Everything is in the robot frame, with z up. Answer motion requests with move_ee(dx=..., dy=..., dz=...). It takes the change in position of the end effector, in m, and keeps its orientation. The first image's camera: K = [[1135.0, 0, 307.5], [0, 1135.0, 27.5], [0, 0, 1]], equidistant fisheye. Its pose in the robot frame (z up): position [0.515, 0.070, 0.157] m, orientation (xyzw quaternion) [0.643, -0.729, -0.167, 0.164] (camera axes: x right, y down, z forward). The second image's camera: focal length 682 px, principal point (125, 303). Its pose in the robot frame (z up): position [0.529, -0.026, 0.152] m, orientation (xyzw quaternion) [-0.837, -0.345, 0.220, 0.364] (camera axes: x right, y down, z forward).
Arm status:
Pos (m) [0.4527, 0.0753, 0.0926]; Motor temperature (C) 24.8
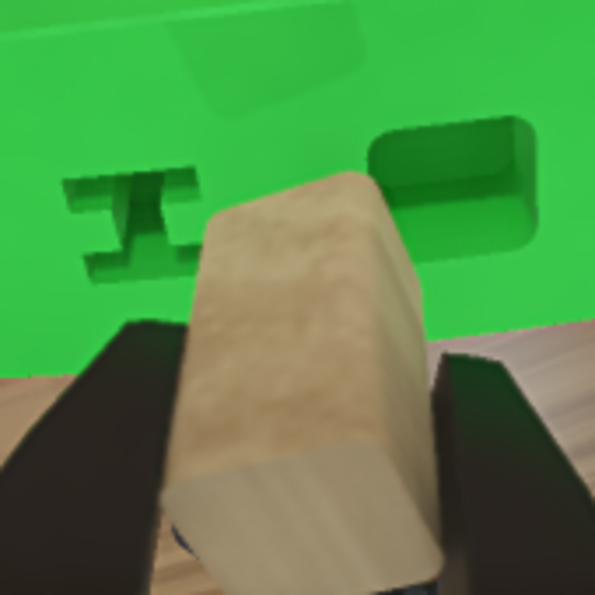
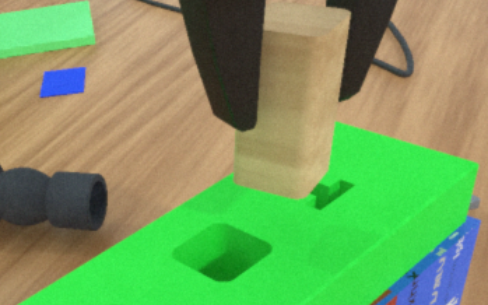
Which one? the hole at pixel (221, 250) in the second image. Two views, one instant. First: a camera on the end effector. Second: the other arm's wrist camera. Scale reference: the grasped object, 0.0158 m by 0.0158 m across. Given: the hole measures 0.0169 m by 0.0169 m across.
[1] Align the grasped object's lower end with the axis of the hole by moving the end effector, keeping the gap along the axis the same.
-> move_ee(dx=-0.0041, dy=-0.0141, dz=0.0000)
